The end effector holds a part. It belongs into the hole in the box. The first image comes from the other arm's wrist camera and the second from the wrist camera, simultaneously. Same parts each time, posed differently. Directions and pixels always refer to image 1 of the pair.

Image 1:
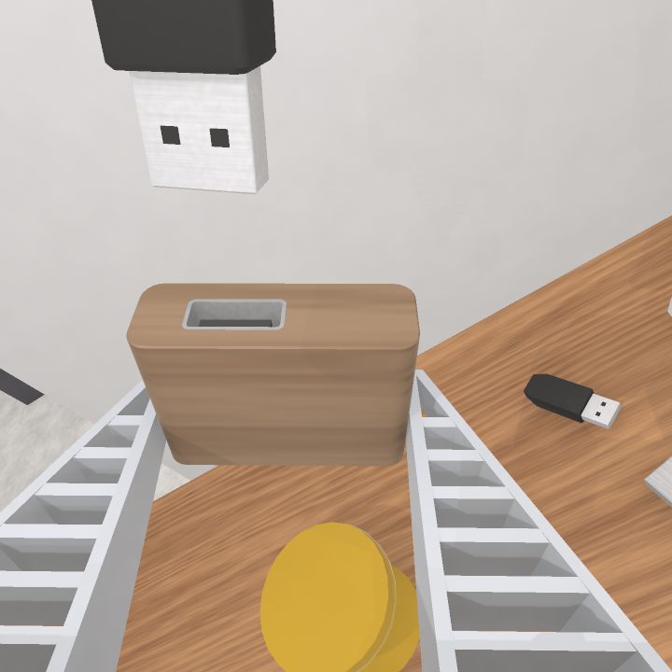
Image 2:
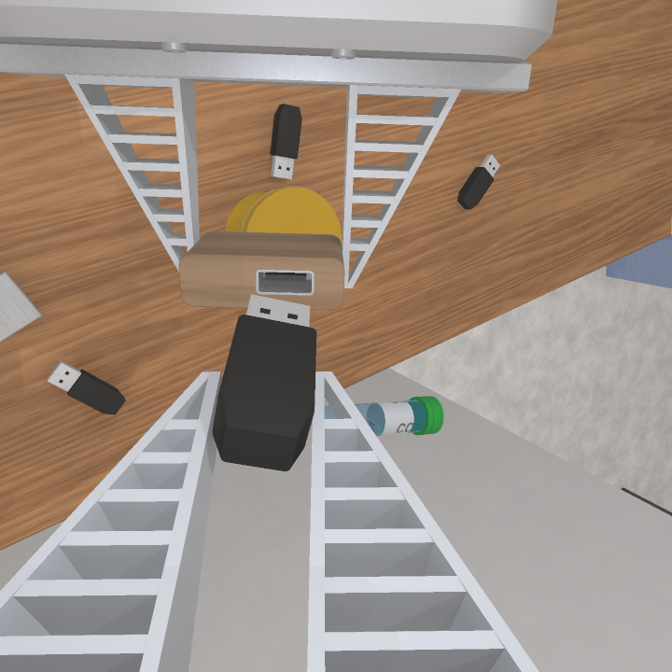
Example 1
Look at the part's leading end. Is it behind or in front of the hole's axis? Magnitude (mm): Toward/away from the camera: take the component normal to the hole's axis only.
0.0 mm

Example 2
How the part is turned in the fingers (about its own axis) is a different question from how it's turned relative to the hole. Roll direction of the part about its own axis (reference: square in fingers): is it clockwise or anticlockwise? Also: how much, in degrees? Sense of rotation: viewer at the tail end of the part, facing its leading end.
clockwise, 13°

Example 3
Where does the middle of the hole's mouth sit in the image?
(235, 314)

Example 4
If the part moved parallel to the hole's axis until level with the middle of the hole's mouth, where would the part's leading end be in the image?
(235, 314)

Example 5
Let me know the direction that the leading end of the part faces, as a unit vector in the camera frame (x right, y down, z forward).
[0.01, 0.82, 0.57]

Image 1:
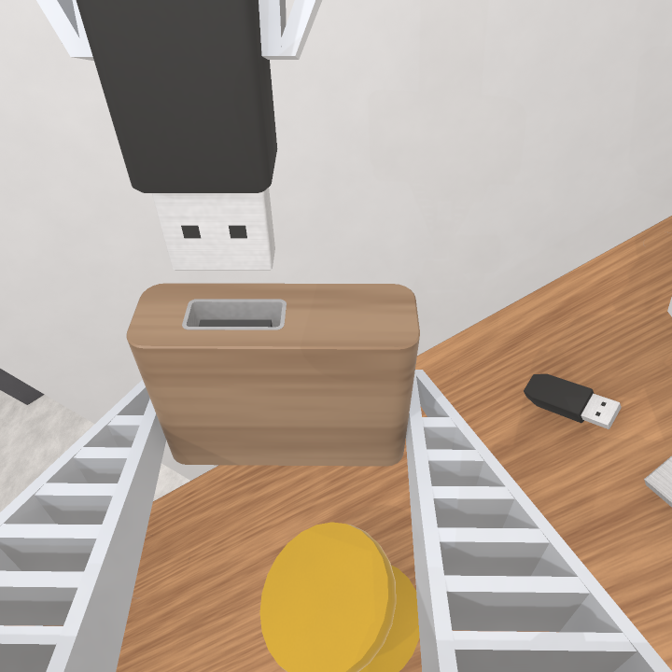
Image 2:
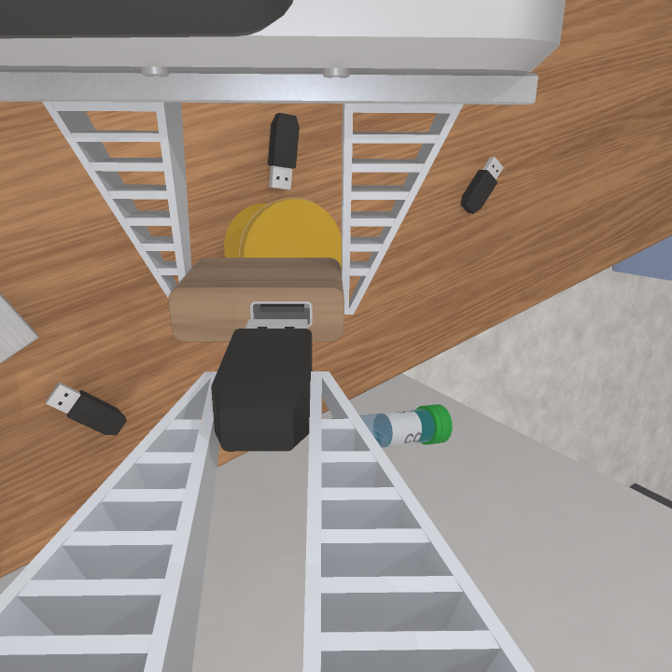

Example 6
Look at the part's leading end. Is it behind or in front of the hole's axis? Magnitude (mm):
0.0 mm

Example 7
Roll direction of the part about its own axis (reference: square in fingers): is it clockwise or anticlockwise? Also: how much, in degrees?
0°

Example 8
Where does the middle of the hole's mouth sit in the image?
(235, 314)

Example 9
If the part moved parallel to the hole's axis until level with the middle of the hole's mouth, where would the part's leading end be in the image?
(235, 314)

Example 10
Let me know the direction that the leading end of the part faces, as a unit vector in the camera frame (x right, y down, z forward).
[0.01, 0.69, 0.72]
